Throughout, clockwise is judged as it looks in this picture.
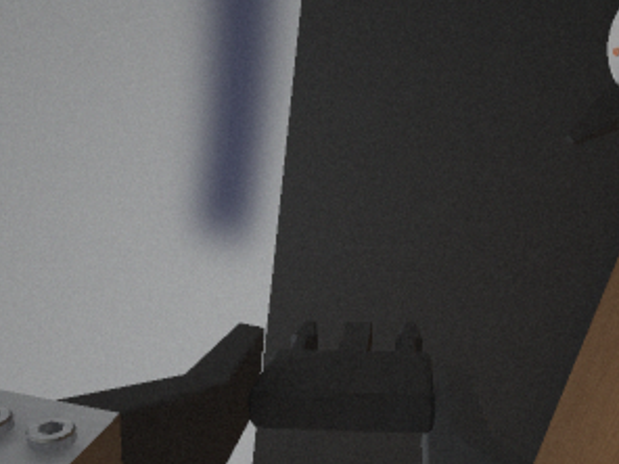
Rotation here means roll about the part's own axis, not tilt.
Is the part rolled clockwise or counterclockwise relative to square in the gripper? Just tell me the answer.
counterclockwise

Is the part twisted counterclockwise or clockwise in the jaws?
counterclockwise

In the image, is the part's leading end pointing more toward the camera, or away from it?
away
